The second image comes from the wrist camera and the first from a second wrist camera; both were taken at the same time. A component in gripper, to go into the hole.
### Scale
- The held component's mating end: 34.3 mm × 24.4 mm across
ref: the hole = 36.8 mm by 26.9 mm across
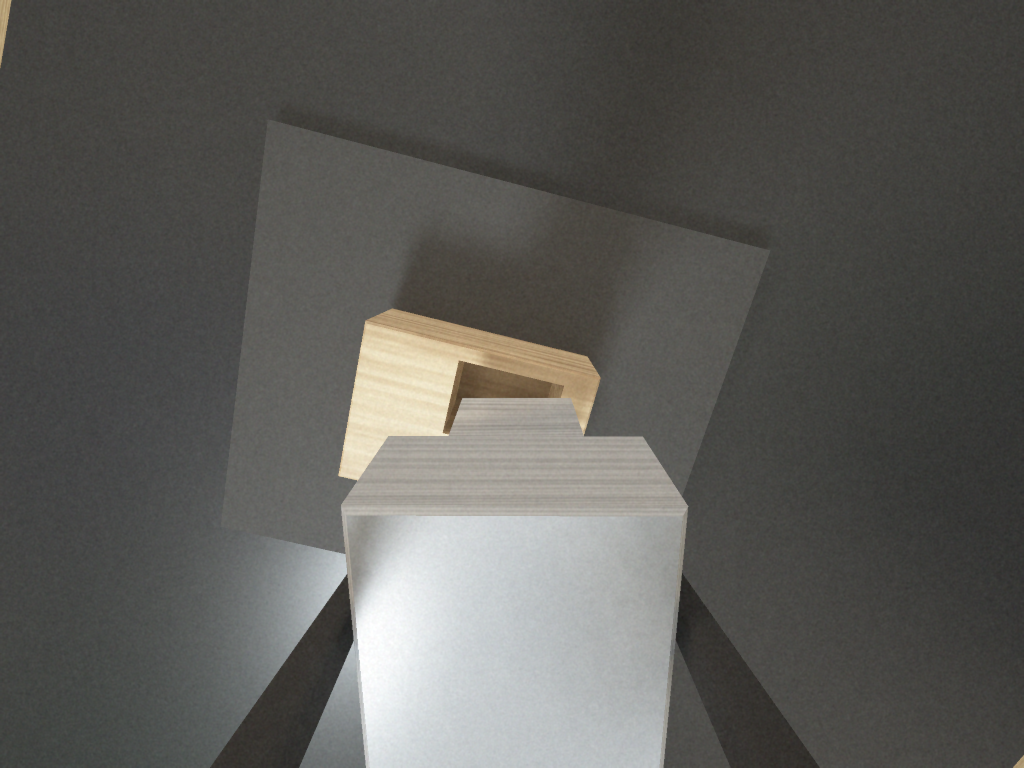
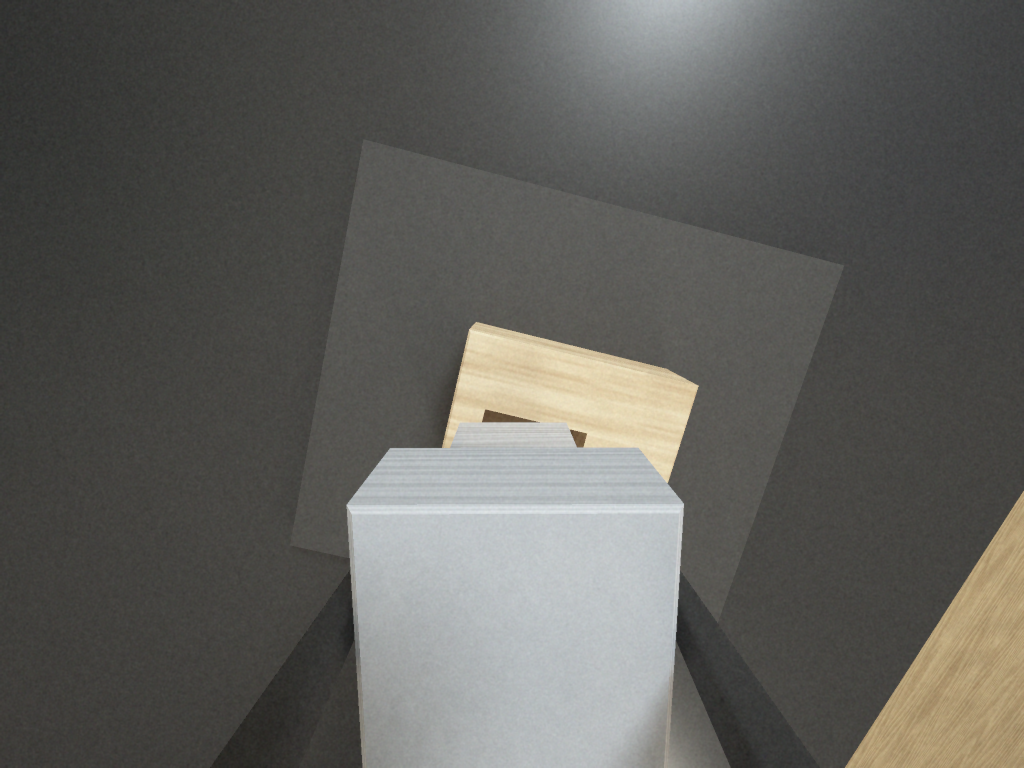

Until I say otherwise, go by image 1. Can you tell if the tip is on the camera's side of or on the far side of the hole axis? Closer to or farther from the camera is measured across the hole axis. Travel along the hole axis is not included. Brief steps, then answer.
Image 1: tip at x=516, y=432, hole at x=502, y=409
Image 2: tip at x=513, y=457, hole at x=527, y=457
Let g be the gap along the axis, d the offset away from image 1's camera, and s the offset to the right in image 1
s ≈ 5.2 mm
In image 1 it looks 6.9 mm out along the axis: 0.3 g + 0.95 d - 0.05 s = 6.9
In image 2 it looks -0.4 mm out along the axis: 0.33 g - 0.93 d - 0.16 s = -0.4
Solving: g = 11.9 mm, d = 3.8 mm
=> Far side
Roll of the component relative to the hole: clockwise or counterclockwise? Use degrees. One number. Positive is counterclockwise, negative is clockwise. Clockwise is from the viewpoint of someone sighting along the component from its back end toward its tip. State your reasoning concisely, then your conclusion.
Across its tip, its midline runs from x=467, y=432 to x=565, y=432
Matched to the hole, that would run from x=468, y=421 to x=564, y=443
So it's rolled about 14° counterclockwise
=> +14
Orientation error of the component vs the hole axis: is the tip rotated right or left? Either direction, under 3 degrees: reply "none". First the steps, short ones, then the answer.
Tip at x=516, y=432
50 mm back along its center line: x=515, y=508
If it were straight, that would be at x=515, y=507
The difference has a component of 0.9 px right
At about 4.33 px/mm, that's 0.9 / 4.33 = 0.2 mm
Its back end leans asin(0.2 / 50) = 0° that way
=> none
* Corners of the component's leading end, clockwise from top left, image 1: x=466, y=400, x=566, y=400, x=564, y=464, x=468, y=463
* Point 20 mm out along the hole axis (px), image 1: x=500, y=429
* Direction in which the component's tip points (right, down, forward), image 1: [0.01, -0.26, 0.97]
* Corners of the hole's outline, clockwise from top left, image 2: x=485, y=409, x=587, y=433, x=567, y=503, x=467, y=480
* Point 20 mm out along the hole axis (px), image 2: x=529, y=478
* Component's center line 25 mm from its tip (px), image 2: x=513, y=485
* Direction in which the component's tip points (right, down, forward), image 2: [-0.01, -0.17, 0.98]
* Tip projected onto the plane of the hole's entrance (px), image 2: x=512, y=446
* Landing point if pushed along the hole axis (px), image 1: x=516, y=420
